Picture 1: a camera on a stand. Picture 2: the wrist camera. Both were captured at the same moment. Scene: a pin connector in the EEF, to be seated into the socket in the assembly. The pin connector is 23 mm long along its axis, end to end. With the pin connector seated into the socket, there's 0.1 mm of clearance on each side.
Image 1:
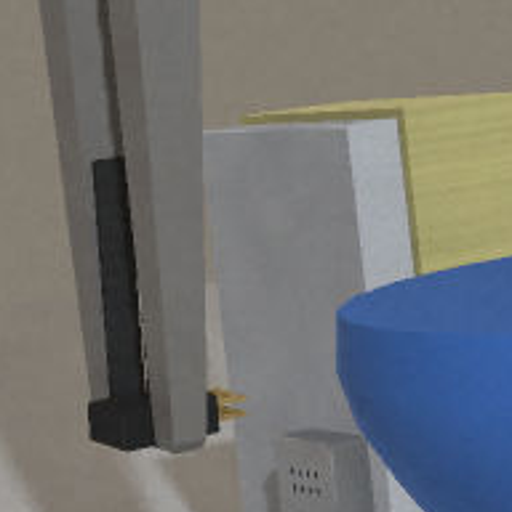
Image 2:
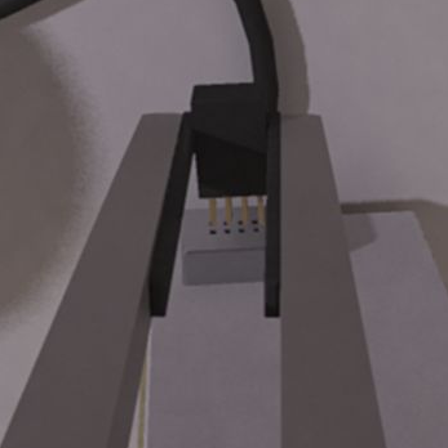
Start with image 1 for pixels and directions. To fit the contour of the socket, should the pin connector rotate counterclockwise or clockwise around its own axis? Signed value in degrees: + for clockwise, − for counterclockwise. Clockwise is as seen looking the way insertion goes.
-6
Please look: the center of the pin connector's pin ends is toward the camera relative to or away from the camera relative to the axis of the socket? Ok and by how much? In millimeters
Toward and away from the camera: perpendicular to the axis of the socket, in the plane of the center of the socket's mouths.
3 mm toward
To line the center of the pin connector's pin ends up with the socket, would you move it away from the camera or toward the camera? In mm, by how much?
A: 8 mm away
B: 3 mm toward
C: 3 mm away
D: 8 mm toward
C
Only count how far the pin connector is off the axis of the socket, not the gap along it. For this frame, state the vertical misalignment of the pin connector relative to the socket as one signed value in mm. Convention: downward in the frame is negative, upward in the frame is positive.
+15 mm
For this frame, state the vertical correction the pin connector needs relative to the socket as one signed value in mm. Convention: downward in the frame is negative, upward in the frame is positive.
-15 mm
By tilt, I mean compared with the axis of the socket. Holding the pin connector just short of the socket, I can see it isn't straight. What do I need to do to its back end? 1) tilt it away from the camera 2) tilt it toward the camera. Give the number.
1
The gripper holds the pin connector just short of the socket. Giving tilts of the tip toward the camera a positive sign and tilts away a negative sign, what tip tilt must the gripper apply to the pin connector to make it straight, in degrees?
+3°
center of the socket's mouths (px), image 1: (304, 481)
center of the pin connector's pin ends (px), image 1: (232, 401)
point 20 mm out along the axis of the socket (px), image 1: (194, 505)
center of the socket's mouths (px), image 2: (234, 226)
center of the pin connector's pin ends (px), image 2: (237, 219)
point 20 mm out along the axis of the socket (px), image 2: (233, 126)
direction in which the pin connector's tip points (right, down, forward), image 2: [0.05, 0.94, 0.33]
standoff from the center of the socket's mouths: 11 mm
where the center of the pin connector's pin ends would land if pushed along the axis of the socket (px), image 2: (238, 279)
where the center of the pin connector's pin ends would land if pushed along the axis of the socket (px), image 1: (294, 389)
